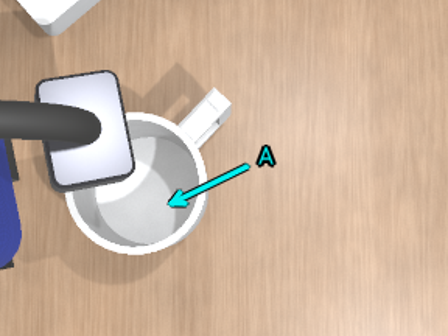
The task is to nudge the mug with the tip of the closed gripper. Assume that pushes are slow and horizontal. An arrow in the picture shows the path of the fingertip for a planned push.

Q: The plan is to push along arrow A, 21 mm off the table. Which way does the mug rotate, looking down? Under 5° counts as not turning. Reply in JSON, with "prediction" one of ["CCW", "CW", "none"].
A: {"prediction": "CW"}
